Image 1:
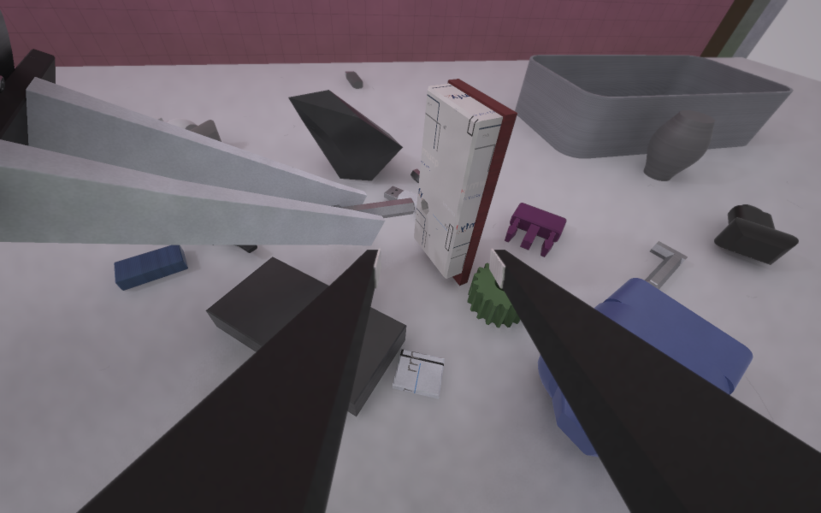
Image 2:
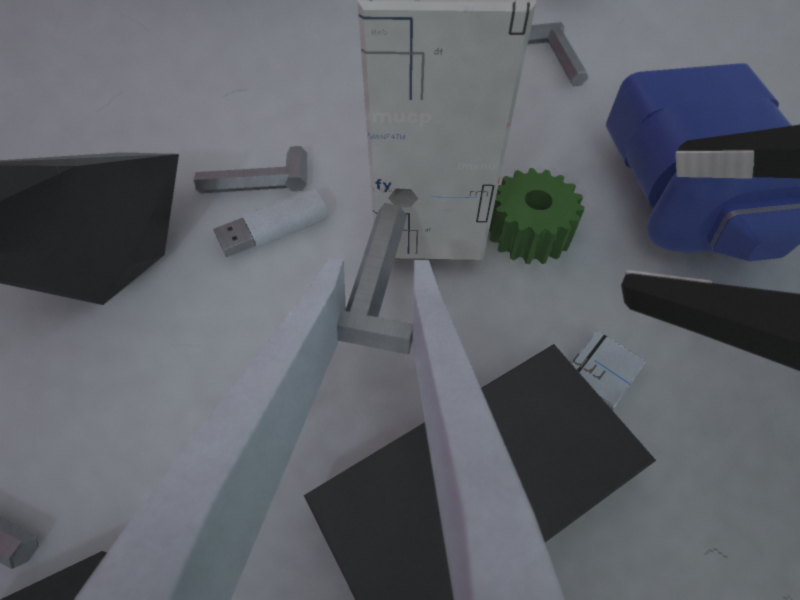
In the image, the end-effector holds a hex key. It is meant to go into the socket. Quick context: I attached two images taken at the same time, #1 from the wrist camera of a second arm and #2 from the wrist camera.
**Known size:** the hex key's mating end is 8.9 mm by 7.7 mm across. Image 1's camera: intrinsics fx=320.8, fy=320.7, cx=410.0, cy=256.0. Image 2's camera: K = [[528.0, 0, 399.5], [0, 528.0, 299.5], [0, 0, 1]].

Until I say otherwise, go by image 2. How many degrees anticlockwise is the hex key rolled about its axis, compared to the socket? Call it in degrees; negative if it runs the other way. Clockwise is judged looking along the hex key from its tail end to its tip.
0

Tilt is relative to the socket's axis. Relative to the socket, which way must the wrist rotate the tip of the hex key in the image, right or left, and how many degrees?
Left, 11 degrees

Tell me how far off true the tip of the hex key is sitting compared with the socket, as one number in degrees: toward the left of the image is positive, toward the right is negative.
-11°

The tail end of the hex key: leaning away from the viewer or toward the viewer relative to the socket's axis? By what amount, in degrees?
away, 1 deg
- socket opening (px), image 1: (424, 206)
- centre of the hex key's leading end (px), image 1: (412, 205)
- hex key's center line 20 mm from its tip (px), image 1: (376, 210)
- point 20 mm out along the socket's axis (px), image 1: (391, 215)
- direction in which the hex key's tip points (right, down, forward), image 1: [0.96, -0.17, 0.24]
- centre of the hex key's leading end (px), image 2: (392, 211)
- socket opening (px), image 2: (403, 198)
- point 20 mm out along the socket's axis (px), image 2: (401, 249)
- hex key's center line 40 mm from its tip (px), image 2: (358, 325)
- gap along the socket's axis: 6.0 mm
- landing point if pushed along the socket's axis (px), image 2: (393, 197)
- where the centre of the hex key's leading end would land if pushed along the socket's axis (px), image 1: (422, 203)

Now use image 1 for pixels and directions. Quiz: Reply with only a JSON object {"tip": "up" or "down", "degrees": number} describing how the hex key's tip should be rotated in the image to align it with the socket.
{"tip": "up", "degrees": 7}

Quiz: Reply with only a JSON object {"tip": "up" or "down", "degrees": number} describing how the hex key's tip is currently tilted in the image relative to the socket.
{"tip": "down", "degrees": 7}
